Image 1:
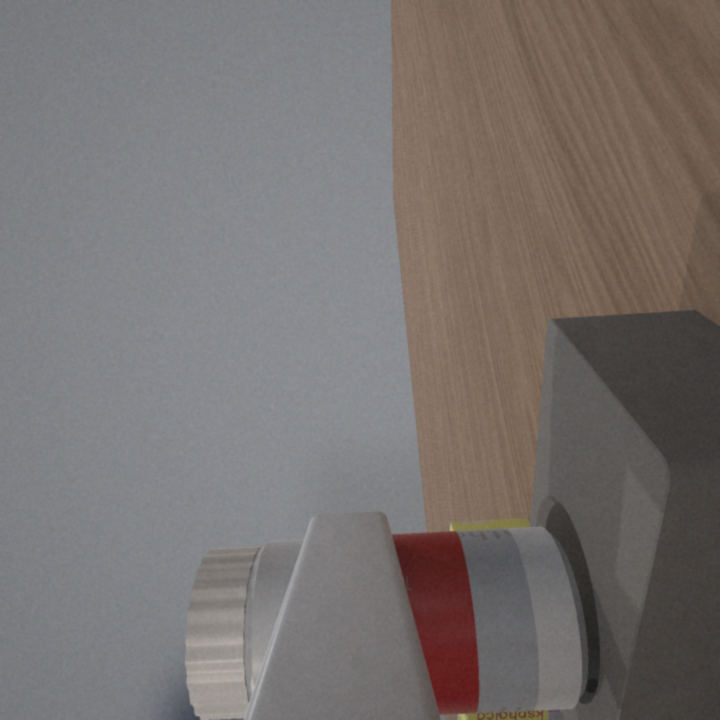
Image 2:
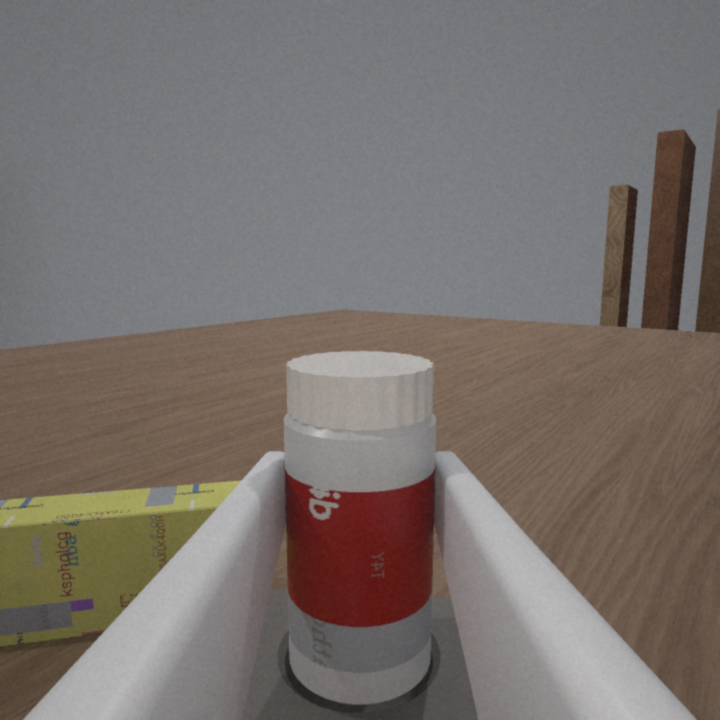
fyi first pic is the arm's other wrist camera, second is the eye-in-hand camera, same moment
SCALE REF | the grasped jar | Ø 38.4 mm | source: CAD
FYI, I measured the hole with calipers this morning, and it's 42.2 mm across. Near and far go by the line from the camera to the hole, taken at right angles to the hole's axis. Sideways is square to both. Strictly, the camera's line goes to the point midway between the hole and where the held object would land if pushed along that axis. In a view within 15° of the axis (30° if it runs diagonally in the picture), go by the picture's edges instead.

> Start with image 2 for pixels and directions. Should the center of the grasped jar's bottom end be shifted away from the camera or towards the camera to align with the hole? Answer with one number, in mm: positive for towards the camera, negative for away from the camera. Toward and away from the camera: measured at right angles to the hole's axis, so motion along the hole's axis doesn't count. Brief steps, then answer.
Image 2: leading end at [359, 656], hole at [358, 649]
Image 1: leading end at [560, 611], hole at [562, 593]
Let g be the gap along the axis, d the offset away from image 2's camera, and s the offset to the right in image 2
s ≈ 0.3 mm
In image 2 it looks -1.7 mm out along the axis: 0.8 g + 0.6 d = -1.7
In image 1 it looks 4.0 mm across the axis (down is positive): -0.7 d - 0.72 s = 4.0
Solving: g = 2.4 mm, d = -6.0 mm
Final answer: -6.0

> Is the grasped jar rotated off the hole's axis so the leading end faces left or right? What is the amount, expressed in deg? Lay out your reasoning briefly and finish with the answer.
Leading end at [359, 656]
50 mm back along its center line: [359, 484]
If it were straight, that would be at [359, 484]
The difference has a component of 0.0 px right
At about 3.86 px/mm, that's 0.0 / 3.86 = 0.0 mm
Its rear end leans asin(0.0 / 50) = 0° that way
Final answer: 0 degrees

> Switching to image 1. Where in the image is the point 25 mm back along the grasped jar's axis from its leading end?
[452, 617]

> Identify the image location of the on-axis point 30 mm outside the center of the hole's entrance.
[438, 599]

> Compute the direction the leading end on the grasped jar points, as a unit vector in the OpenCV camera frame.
[1.00, -0.06, -0.03]

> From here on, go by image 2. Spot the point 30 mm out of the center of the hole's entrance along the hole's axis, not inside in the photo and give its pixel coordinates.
[358, 552]

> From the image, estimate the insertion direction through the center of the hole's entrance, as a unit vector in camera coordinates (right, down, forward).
[0.00, 0.98, 0.17]

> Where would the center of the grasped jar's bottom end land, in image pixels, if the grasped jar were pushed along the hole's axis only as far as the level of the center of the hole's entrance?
[359, 664]

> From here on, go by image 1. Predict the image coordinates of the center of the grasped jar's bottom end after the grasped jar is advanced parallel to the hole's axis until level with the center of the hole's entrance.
[570, 611]
